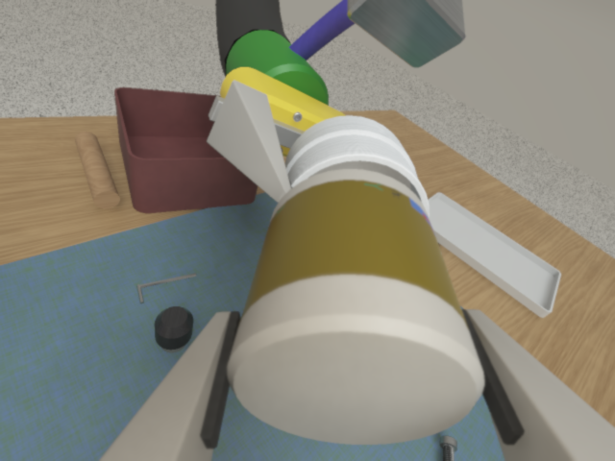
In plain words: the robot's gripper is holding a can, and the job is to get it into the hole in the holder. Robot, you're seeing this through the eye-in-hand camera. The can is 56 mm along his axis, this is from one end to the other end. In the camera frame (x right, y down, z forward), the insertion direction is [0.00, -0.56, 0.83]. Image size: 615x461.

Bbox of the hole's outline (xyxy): [284, 161, 423, 275]
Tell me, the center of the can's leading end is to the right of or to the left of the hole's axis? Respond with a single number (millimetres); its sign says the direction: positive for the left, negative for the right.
2.7
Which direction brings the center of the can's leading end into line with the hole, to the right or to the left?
Right
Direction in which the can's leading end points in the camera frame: [0.07, -0.61, 0.79]
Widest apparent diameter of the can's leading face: 147 px
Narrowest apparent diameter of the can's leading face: 112 px
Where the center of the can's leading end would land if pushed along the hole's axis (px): [344, 209]
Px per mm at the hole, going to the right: 2.4
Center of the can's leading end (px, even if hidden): [347, 235]
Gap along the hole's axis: 18.1 mm
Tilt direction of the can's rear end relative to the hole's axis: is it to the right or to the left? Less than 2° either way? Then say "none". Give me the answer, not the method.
Left
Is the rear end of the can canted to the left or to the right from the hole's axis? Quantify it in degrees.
Left, 5°
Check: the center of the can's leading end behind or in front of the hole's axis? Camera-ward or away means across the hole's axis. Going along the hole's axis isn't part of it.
In front
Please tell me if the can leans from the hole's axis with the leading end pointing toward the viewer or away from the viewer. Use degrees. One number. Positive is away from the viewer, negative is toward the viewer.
-3
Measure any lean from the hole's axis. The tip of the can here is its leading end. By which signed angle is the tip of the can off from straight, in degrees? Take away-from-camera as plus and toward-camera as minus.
-3°
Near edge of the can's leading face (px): [336, 172]
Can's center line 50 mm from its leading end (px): [350, 374]
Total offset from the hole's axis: 8.9 mm
